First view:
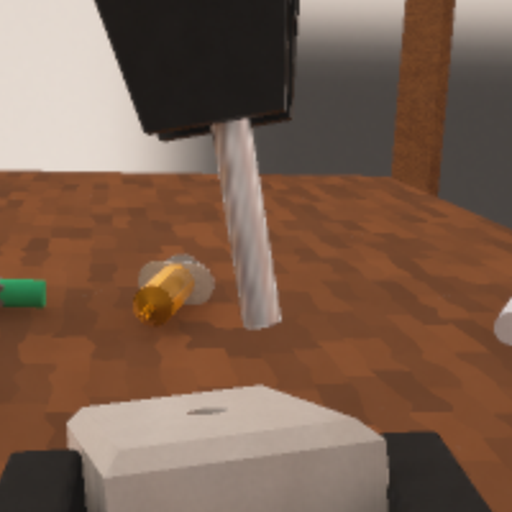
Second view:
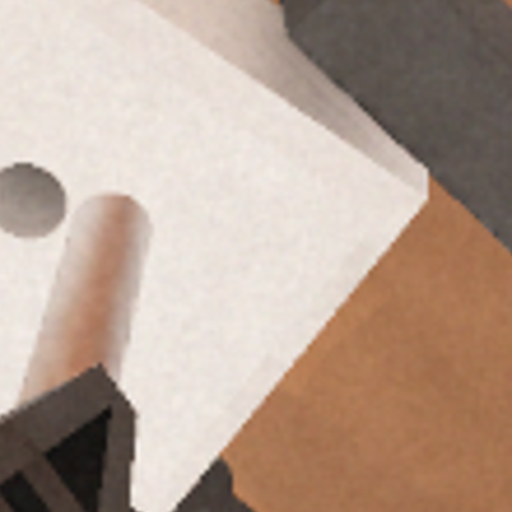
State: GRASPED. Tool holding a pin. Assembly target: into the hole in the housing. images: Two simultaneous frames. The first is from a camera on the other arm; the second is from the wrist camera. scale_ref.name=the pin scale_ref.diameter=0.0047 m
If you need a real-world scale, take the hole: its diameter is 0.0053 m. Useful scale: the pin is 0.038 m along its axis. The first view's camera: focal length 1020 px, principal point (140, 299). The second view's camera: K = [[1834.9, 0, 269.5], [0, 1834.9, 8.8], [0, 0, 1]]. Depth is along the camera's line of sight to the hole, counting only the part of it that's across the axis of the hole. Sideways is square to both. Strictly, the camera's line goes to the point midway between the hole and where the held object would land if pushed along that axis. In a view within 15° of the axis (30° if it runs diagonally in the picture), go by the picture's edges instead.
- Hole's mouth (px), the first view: (207, 411)
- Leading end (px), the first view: (262, 325)
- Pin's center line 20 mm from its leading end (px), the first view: (236, 160)
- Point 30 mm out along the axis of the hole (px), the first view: (182, 169)
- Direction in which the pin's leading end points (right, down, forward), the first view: [0.17, 0.98, 0.13]
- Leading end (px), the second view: (113, 224)
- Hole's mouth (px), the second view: (26, 201)
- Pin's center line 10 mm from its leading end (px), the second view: (86, 327)
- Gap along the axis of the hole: 10 mm
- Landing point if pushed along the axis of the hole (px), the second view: (140, 154)
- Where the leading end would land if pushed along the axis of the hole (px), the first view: (270, 408)

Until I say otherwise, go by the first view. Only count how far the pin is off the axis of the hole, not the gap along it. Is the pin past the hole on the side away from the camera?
No

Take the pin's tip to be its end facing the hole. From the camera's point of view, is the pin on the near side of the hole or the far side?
The near side.

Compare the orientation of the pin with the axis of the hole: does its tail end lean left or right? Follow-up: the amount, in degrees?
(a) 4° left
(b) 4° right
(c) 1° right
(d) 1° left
a

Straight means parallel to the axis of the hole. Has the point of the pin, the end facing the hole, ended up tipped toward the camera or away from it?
Away from it

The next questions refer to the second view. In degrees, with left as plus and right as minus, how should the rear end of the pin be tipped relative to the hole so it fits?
+4°

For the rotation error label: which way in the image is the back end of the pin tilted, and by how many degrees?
Right, 4°
